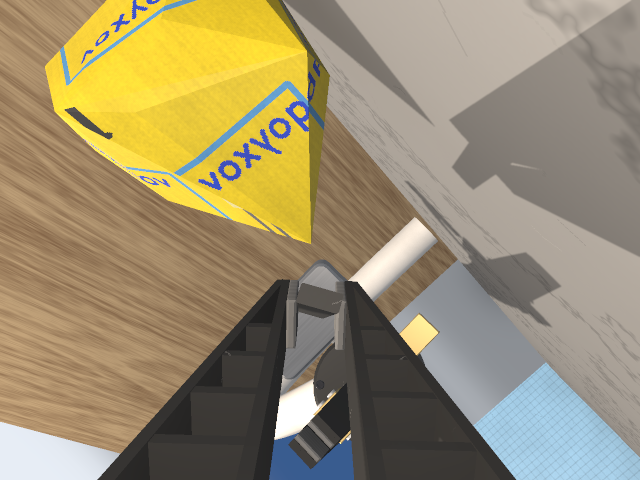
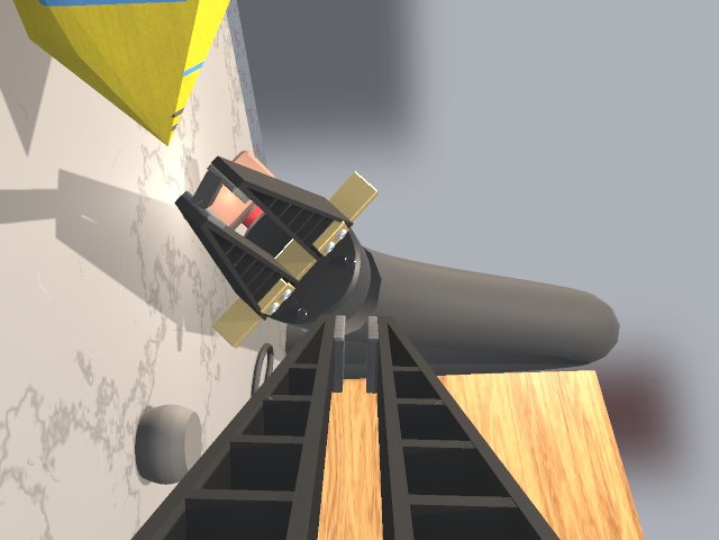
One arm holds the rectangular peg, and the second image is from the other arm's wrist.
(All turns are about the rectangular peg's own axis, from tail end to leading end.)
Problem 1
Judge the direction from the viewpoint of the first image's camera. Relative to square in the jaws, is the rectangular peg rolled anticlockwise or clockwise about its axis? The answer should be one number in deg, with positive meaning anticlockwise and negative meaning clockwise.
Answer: -14.1
